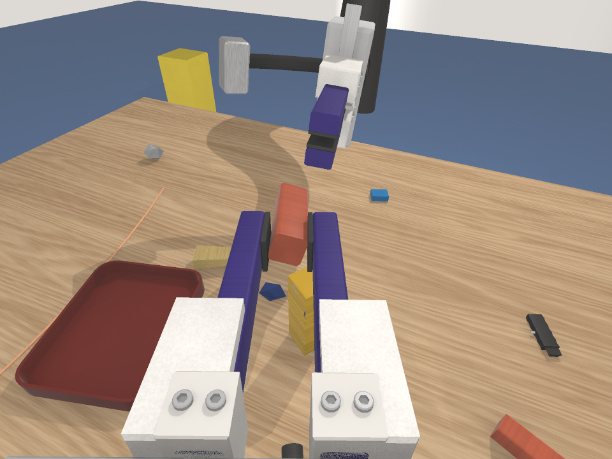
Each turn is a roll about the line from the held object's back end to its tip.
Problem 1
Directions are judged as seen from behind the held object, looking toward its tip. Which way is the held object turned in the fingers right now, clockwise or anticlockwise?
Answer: clockwise
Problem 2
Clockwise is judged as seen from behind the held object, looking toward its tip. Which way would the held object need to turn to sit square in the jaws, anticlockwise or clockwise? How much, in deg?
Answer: anticlockwise, 16 degrees
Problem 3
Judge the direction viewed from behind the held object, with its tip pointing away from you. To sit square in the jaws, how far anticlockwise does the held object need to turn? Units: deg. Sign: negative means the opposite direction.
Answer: 16
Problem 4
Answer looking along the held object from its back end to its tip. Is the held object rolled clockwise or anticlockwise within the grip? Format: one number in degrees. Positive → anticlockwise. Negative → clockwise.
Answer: -16
